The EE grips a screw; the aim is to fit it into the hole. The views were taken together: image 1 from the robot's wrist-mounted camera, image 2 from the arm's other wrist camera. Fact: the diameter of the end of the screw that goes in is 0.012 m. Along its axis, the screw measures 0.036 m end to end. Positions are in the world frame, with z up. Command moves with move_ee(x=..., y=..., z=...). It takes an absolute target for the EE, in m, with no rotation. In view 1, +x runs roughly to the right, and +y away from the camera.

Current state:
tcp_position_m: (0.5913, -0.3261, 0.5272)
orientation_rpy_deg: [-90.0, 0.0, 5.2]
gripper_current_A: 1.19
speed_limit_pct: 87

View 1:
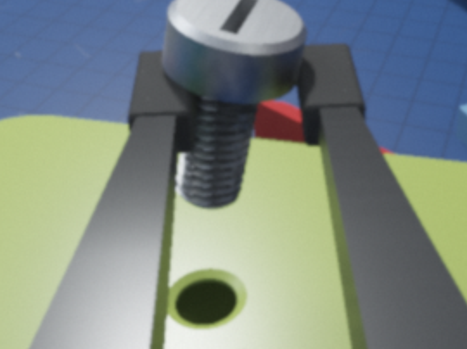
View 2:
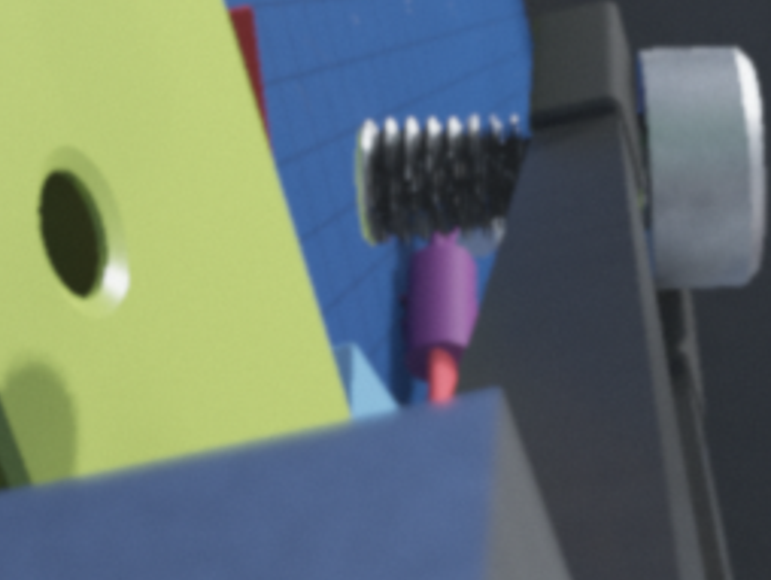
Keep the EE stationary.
move_ee(x=0.5913, y=-0.3261, z=0.5272)
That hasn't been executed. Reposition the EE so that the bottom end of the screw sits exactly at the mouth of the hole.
move_ee(x=0.5894, y=-0.3277, z=0.5014)
